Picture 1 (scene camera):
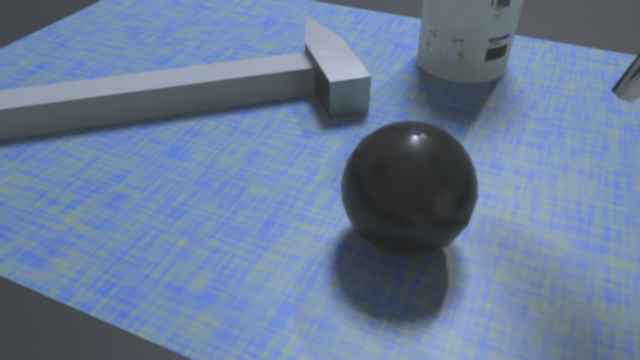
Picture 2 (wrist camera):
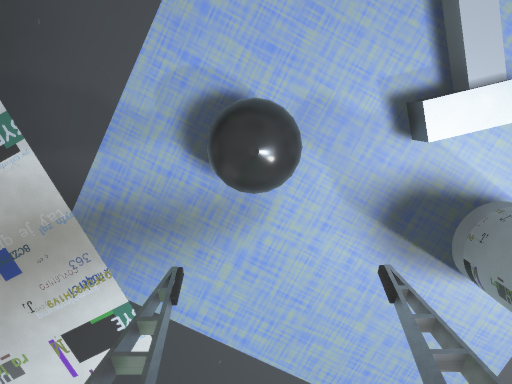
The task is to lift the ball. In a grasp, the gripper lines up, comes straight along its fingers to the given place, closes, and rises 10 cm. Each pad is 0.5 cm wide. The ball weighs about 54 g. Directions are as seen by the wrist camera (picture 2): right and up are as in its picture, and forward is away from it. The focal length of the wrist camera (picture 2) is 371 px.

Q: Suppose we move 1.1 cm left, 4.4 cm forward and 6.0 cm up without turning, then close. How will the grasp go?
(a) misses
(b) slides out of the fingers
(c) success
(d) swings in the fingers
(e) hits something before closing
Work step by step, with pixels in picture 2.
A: Open fingertips: (178, 149) and (332, 147)
Their height above the table: 3.5 cm
Way in: clear.
The fingers overlap it by 2.1 cm from their tips.
Width at the pads: 5.3 cm
Once gripped, the pads press on it about 10° from head-on.
Weight: about 54 g
Center of mass: (254, 146)
The pads can hold that.
Answer: c
